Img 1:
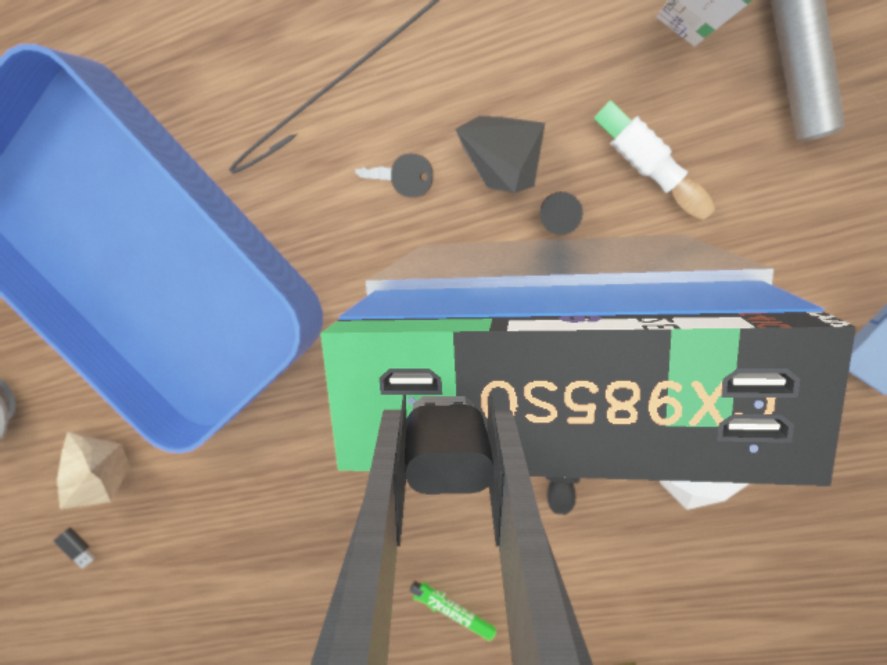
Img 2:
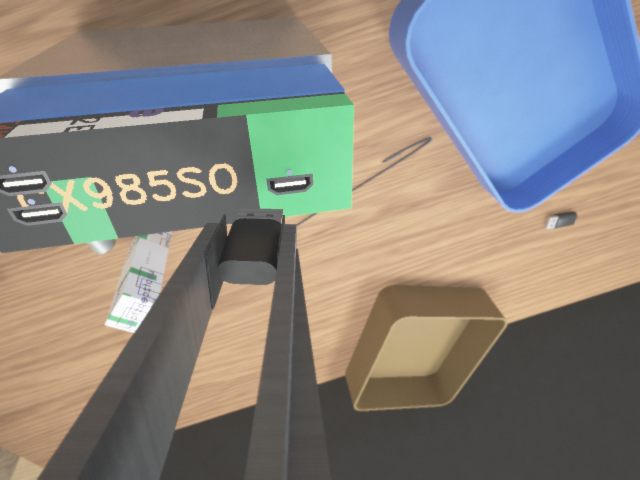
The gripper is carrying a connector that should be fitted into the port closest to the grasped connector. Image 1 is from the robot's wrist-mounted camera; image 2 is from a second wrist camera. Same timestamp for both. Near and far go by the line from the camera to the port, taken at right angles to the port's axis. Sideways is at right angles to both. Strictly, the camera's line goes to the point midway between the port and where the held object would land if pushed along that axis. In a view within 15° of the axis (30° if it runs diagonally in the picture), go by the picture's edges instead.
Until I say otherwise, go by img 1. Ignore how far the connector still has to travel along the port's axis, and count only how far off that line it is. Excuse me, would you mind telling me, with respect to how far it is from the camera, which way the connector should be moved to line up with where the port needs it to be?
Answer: Farther from the camera

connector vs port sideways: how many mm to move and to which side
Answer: 9.8 mm, left

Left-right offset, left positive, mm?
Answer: -9.8 mm

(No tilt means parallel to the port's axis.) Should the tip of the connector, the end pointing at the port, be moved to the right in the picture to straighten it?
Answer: Yes

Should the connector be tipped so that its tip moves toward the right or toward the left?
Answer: Its tip should move toward the right.

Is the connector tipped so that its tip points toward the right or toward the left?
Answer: Its tip points toward the left.

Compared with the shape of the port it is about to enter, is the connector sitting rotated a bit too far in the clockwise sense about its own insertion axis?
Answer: Yes
